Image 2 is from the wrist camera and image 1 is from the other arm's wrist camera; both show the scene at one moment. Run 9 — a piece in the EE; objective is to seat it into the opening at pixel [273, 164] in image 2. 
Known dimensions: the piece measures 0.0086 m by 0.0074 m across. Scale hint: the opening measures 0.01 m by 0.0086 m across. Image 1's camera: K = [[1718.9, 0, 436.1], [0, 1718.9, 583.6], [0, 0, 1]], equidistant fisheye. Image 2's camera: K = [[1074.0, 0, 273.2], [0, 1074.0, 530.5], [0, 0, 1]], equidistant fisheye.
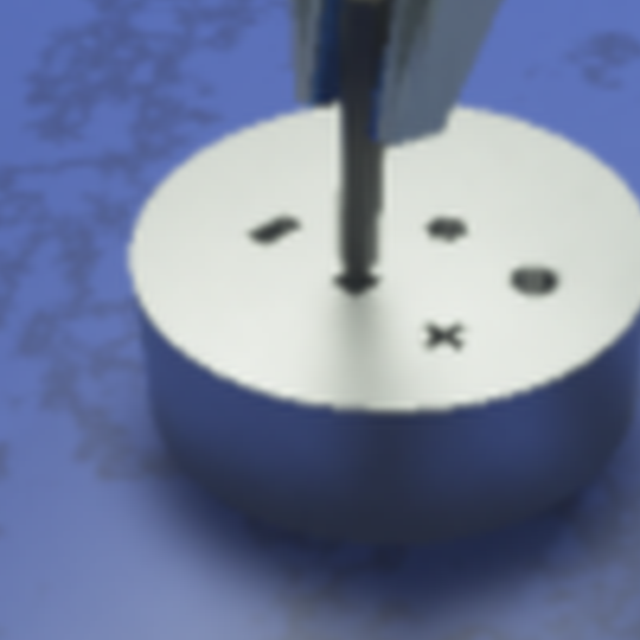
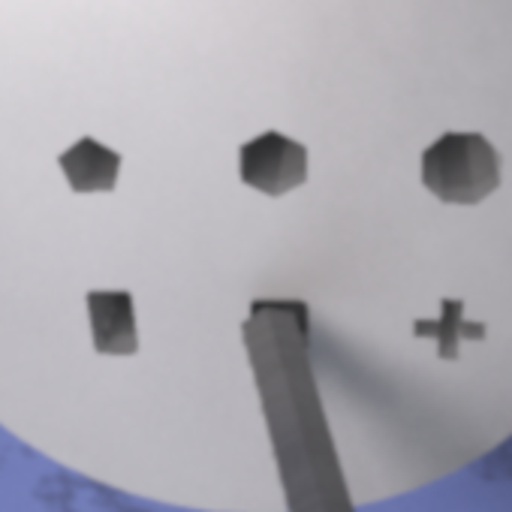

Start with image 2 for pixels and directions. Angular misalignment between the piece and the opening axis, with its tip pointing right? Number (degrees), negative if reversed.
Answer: -18

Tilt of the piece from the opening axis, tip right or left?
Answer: Left

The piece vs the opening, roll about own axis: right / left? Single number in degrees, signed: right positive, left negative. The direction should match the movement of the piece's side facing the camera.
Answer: -3

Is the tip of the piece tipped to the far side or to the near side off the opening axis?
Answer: Near side

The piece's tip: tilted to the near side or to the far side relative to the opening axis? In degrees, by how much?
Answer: Near side, 10°

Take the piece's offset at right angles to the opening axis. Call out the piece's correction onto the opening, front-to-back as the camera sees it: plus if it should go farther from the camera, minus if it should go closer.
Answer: -23 mm

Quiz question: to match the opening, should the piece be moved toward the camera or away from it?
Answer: Toward it
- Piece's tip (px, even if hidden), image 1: [358, 260]
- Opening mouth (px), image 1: [446, 228]
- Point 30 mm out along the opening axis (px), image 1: [449, 102]
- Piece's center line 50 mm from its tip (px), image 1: [363, 100]
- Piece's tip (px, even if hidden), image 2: [267, 326]
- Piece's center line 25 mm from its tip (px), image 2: [308, 469]
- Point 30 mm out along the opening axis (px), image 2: [248, 284]
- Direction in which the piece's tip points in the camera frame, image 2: [-0.20, -0.82, 0.53]
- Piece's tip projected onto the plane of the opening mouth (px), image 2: [269, 313]
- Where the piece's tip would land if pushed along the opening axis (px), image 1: [358, 273]
